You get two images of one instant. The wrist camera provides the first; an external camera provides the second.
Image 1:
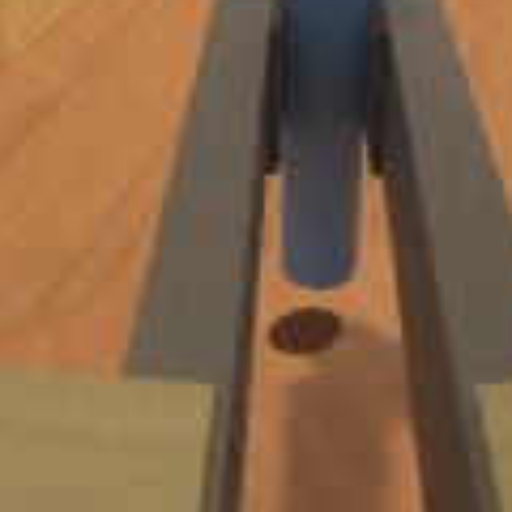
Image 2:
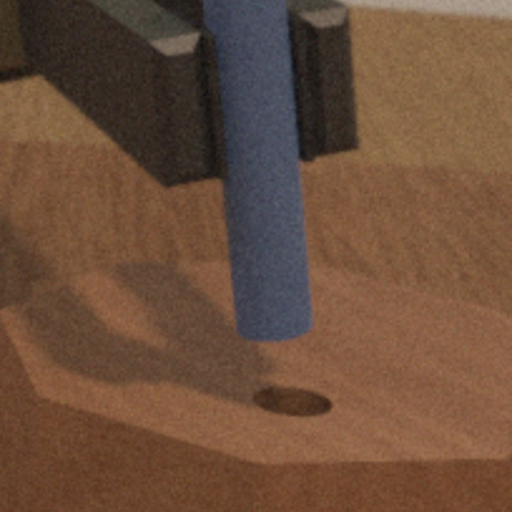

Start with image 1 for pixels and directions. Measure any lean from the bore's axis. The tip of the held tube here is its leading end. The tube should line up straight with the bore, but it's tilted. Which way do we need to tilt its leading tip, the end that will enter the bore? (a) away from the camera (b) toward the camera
b
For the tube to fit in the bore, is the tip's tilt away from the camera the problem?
Yes
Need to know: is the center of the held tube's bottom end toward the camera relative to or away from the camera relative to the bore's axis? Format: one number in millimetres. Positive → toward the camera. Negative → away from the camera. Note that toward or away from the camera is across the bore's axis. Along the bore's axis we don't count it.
0.5
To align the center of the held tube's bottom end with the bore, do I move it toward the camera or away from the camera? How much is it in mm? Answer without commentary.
Away, 0.5 mm
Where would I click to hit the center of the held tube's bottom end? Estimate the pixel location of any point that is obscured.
(318, 267)
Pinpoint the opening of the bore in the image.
(305, 330)
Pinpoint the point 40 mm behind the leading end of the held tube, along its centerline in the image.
(326, 18)
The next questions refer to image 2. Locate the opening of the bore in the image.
(292, 401)
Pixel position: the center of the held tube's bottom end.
(274, 326)
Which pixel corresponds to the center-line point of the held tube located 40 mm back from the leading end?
(249, 52)
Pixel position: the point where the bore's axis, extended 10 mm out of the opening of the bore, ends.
(299, 336)
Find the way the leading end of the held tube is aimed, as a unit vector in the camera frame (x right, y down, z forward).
[0.09, 0.92, 0.38]
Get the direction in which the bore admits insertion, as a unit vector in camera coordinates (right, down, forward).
[-0.10, 0.94, 0.32]
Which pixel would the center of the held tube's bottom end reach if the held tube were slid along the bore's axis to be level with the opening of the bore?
(266, 402)
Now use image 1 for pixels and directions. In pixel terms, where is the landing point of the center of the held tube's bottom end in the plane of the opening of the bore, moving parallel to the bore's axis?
(332, 327)
